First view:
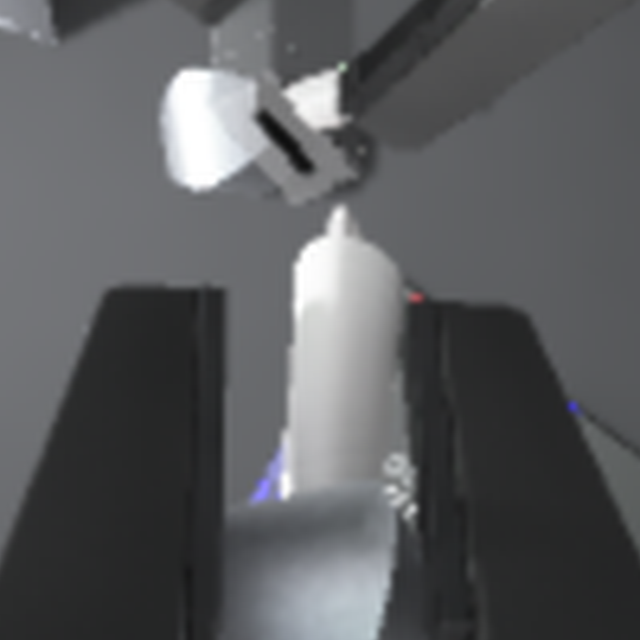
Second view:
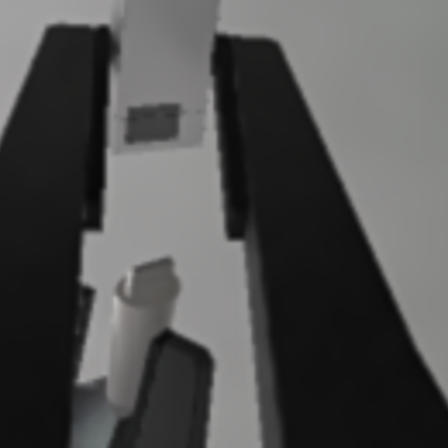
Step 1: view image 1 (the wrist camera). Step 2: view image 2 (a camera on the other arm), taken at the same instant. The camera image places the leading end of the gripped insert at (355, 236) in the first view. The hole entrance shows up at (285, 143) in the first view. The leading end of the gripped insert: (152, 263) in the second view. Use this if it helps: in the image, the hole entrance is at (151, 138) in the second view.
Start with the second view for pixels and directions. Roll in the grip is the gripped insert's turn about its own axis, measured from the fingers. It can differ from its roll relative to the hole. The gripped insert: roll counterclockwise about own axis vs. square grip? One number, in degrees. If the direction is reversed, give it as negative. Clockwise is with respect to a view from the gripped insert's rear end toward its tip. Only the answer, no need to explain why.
26.3
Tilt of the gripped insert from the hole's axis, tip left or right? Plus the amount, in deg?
1.8 degrees right
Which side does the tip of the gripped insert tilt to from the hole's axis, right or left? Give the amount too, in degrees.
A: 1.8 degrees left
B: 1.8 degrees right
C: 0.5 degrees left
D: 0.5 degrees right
B
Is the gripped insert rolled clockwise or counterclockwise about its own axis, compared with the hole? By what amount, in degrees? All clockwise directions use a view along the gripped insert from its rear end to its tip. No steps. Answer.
13.3 degrees clockwise
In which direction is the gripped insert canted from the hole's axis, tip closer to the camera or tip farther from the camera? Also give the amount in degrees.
5.1 degrees closer
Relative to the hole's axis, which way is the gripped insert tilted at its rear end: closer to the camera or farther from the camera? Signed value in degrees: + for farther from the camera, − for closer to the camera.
5.1
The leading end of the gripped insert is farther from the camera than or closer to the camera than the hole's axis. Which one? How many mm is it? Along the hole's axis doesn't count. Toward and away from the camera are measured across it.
6.7 mm closer
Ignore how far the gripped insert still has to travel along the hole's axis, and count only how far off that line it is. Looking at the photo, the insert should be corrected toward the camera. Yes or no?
No
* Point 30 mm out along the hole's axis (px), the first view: (283, 384)
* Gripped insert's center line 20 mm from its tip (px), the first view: (339, 424)
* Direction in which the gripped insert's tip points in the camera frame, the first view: [0.09, -0.57, 0.82]
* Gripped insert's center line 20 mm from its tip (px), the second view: (138, 350)
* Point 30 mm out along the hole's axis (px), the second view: (134, 293)
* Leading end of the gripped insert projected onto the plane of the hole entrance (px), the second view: (163, 167)
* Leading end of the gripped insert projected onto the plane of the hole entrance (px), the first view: (351, 103)
